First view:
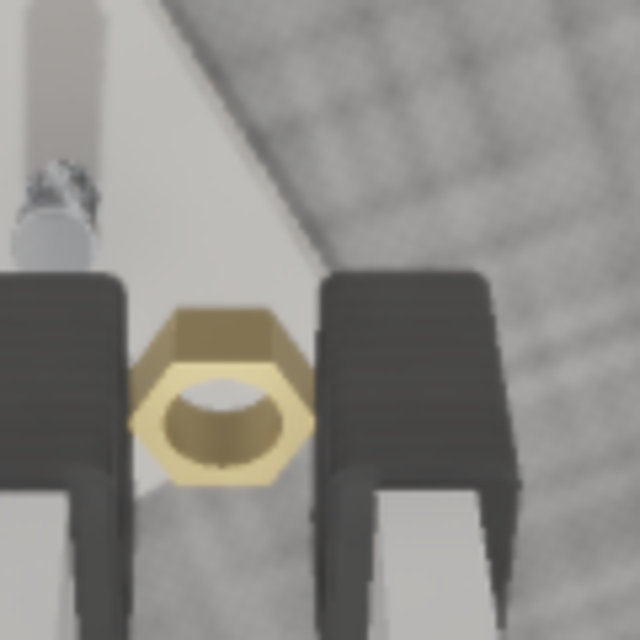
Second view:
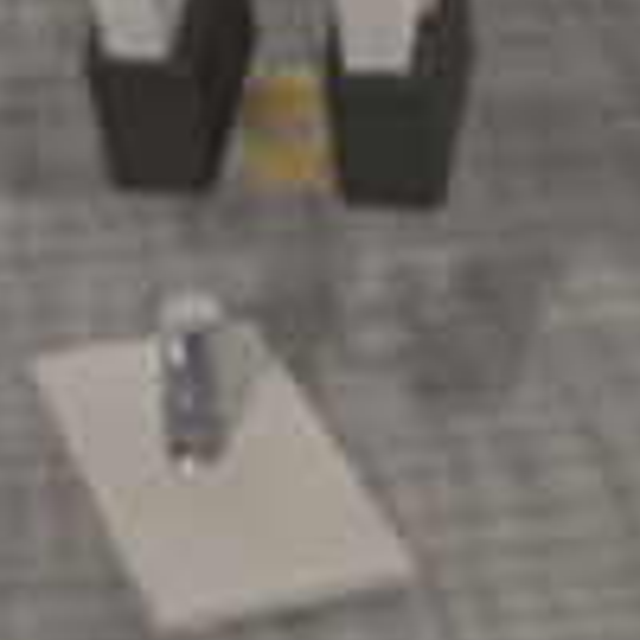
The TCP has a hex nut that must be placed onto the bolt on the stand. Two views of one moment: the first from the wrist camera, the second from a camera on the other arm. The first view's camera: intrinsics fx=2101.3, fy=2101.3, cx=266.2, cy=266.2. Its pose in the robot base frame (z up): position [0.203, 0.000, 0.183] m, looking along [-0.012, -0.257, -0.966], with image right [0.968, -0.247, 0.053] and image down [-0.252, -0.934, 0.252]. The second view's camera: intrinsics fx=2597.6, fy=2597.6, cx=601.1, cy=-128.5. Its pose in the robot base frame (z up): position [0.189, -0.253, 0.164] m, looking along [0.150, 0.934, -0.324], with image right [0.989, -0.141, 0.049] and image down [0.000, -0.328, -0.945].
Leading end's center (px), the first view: (222, 366)
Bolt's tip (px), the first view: (53, 249)
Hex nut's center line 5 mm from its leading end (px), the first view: (222, 423)
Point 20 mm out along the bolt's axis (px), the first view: (38, 332)
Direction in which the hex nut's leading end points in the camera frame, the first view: [-0.02, -0.62, 0.78]
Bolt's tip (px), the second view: (192, 308)
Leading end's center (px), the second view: (301, 147)
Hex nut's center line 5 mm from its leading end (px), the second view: (295, 110)
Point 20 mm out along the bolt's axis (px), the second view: (191, 115)
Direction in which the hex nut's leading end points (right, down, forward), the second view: [0.03, 0.74, 0.67]
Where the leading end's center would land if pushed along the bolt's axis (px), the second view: (299, 332)
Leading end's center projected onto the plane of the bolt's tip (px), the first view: (213, 284)
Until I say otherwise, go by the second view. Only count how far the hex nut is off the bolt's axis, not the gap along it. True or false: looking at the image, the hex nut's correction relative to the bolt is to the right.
False
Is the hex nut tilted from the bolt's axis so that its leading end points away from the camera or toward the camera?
Away
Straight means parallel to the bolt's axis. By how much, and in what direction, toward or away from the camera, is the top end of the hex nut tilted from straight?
22.8° toward the camera
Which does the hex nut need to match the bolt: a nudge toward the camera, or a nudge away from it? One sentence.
It needs a nudge away from the camera.
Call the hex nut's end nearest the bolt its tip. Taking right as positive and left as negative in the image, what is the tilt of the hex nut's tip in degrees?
7.1°
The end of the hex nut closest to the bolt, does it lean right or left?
It leans right.
